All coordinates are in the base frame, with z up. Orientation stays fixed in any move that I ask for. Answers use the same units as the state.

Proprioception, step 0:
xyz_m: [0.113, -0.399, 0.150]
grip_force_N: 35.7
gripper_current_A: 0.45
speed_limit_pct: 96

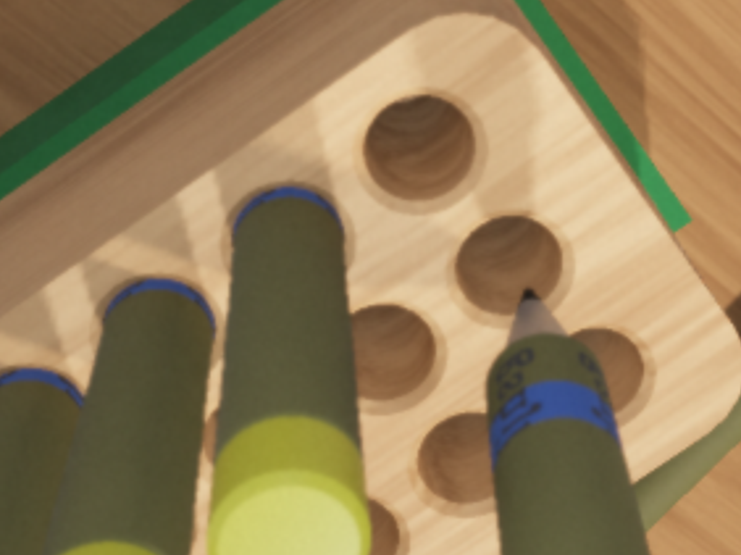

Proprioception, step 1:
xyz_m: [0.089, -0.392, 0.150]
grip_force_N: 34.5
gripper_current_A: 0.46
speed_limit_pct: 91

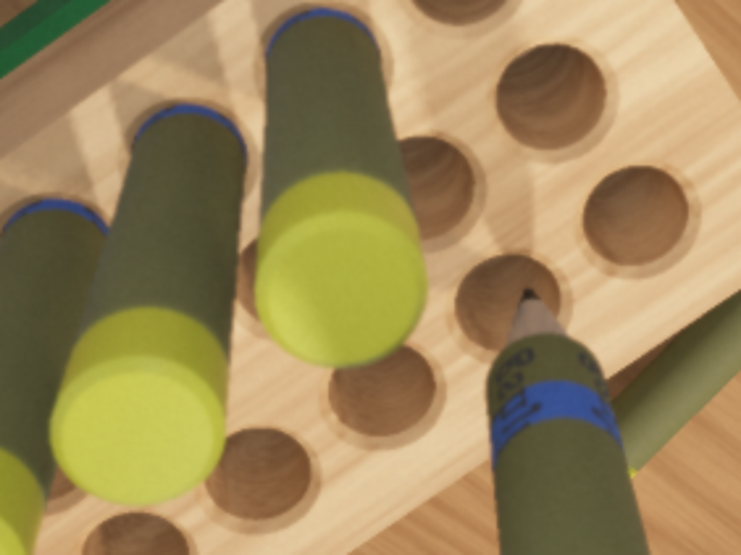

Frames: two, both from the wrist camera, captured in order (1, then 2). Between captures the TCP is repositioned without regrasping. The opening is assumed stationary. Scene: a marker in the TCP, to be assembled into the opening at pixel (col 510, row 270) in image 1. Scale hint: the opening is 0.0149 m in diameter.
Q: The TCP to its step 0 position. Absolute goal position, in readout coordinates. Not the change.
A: [0.113, -0.399, 0.150]

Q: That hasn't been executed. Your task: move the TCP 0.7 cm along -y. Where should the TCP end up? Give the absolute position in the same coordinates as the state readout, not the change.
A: [0.089, -0.399, 0.150]

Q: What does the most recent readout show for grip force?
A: 34.5 N
